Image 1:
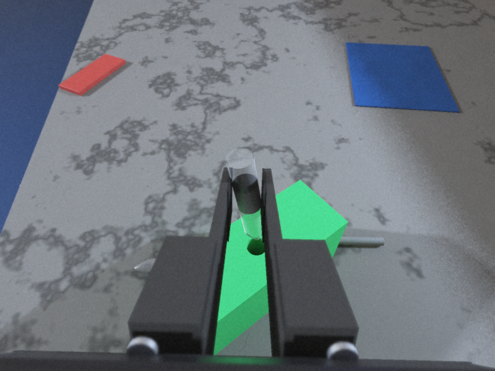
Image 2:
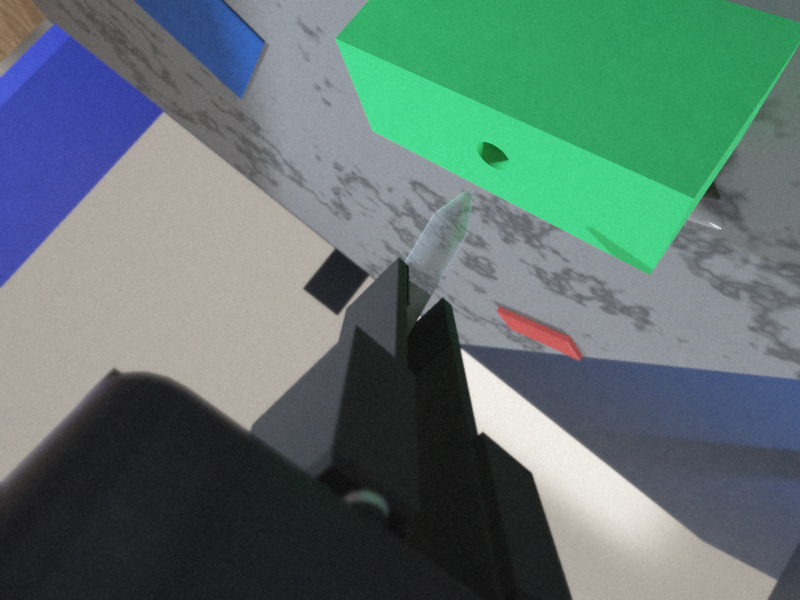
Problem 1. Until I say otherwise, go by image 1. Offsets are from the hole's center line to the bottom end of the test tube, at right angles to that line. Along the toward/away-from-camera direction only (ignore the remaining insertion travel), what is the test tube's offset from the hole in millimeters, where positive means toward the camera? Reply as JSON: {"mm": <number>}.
{"mm": 3.5}
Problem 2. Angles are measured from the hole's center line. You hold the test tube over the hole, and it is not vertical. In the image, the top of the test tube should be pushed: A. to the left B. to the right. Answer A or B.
B
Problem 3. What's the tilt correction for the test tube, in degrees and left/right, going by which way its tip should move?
7.1° left
